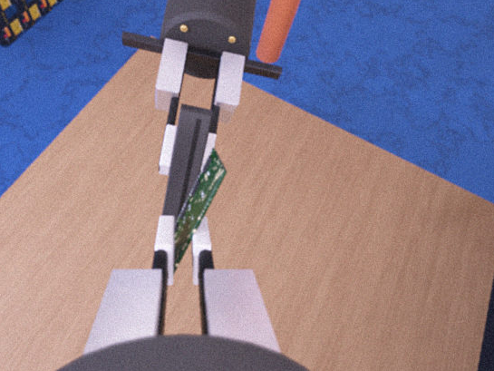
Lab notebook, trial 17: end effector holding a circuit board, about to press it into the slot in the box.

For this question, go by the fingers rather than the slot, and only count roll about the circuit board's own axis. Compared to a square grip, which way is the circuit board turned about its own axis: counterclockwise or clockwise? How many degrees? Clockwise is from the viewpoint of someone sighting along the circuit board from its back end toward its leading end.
Clockwise, 25°

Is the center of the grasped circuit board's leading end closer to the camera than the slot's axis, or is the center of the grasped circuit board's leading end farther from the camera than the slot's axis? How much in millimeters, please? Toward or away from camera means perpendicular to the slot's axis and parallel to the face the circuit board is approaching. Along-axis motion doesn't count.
Farther, 8.1 mm

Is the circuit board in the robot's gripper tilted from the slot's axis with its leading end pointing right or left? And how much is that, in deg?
Left, 1°

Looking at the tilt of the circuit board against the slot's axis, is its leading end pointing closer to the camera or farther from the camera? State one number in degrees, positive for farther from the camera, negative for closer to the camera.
7

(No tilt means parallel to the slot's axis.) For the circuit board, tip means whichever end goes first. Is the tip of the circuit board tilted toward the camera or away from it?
away

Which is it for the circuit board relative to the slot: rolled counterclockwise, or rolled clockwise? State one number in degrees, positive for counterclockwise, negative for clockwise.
-14

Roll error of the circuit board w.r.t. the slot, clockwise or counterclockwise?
Clockwise
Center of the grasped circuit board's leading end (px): (184,208)
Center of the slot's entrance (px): (186,180)
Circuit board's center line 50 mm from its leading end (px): (183,246)
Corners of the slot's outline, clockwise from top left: (196,118), (201,119), (178,232), (173,232)
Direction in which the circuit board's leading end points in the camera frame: [-0.03, -0.35, 0.94]
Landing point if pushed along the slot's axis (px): (184,192)
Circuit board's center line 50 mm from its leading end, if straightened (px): (181,257)
